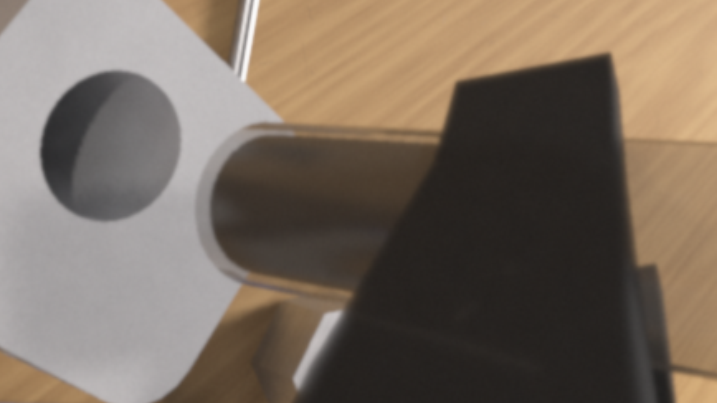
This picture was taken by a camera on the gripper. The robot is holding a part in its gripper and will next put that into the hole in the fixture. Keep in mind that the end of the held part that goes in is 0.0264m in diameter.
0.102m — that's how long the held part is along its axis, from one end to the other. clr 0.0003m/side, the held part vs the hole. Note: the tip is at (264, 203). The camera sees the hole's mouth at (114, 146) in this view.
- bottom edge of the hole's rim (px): (92, 220)
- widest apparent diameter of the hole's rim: 154 px
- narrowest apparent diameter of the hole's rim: 137 px
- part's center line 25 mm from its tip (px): (371, 216)
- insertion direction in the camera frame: [-0.83, -0.15, 0.53]
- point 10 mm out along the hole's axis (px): (149, 154)
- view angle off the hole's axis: 34 degrees
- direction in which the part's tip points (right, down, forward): [-0.80, -0.05, 0.59]

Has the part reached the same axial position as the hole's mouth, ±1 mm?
no
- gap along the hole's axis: 36 mm
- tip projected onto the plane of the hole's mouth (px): (129, 168)
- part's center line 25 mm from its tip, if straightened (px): (378, 233)

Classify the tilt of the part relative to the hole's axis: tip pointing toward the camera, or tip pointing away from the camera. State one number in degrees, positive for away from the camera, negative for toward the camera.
5

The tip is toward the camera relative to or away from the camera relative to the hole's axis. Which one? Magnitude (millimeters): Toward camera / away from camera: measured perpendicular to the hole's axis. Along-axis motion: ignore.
4 mm away

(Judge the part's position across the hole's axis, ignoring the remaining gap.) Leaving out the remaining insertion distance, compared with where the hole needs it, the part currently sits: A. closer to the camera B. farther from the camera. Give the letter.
B

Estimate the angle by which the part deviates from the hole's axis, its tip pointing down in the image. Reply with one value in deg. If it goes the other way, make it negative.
5
